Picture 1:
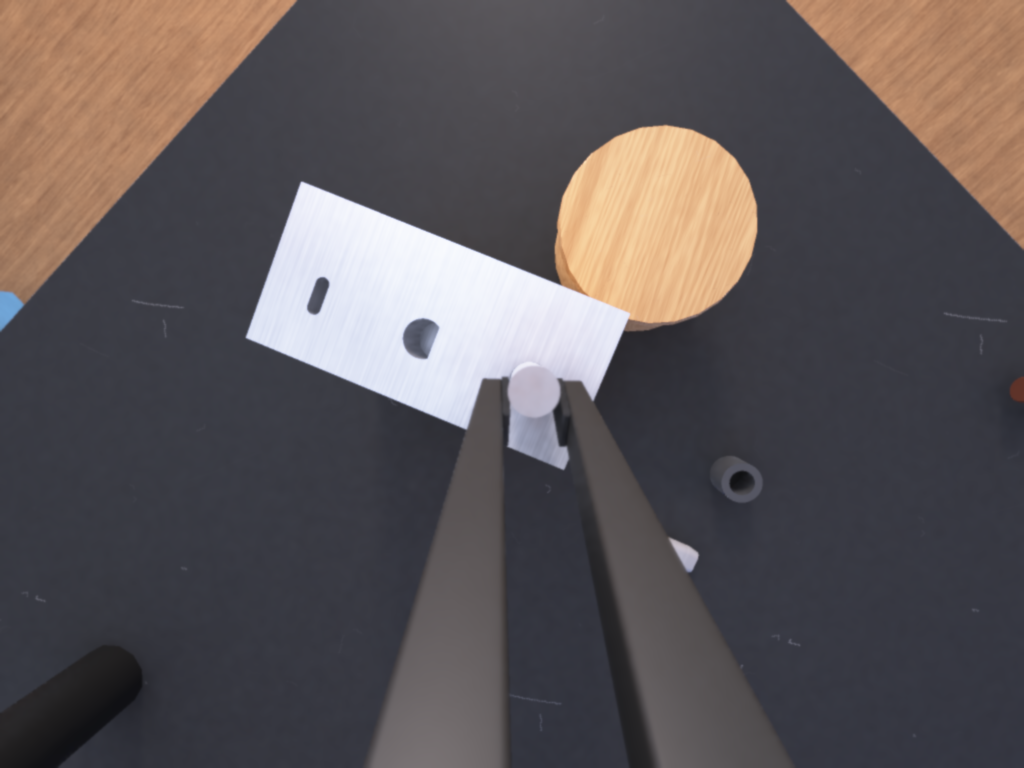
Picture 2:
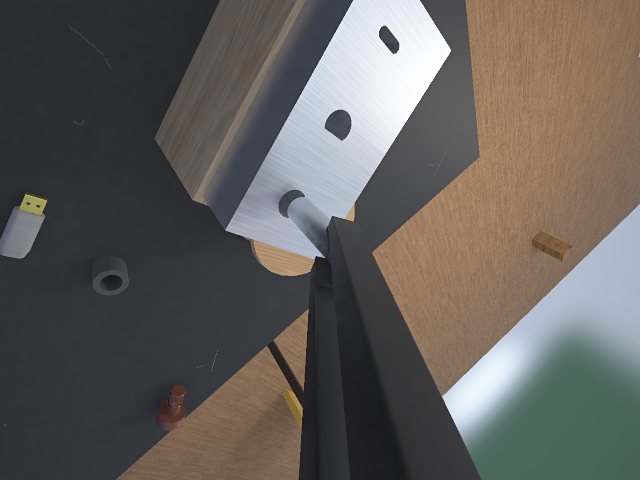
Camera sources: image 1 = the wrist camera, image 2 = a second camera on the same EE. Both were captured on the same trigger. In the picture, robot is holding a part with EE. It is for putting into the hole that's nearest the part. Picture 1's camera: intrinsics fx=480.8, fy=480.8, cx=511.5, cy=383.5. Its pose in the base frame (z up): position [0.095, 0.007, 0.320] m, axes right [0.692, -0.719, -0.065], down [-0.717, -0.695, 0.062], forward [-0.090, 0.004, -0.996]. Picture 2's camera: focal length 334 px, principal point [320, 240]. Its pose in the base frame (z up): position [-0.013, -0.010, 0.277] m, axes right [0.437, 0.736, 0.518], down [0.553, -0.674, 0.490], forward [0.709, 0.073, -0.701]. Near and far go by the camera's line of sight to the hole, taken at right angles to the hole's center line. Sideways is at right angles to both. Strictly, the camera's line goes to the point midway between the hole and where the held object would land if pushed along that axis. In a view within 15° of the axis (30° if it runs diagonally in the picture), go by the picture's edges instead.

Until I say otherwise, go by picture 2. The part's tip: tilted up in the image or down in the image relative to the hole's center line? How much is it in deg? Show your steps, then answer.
Tip at [299, 209]
20 mm back along its center line: [321, 231]
If it were straight, that would be at [322, 229]
The difference has a component of 2.1 px down in the image
At about 2.38 px/mm, that's 2.1 / 2.38 = 0.9 mm
Its tail end leans asin(0.9 / 20) = 3° that way, so its tip points up in the image
So: Up, 3°

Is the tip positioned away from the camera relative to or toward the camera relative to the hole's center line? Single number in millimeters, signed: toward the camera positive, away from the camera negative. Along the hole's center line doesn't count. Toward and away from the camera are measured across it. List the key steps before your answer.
Tip at [299, 209], hole at [292, 204]
Gap along the axis ≈ 5.4 mm
Pushed straight in, it lands at [294, 204]
Its miss has a component of 1.5 px away from the camera
Scale that way ≈ 1.68 px/mm
Offset = 1.5 / 1.68 = 0.9 mm
So: -0.9

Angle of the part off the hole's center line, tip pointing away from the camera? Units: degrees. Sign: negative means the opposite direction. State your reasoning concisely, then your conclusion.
If it were straight, the part would be seen about 39° from end-on
It's seen about 41° from end-on
Its tail end leans 41 - 39 = 2° away from the camera, so its tip points toward the camera
So: -2
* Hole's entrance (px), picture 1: [529, 382]
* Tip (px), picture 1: [529, 380]
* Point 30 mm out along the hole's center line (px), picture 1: [526, 388]
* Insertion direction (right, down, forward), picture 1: [0.07, -0.06, 1.00]
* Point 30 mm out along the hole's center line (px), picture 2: [326, 234]
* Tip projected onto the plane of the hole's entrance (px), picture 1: [529, 379]
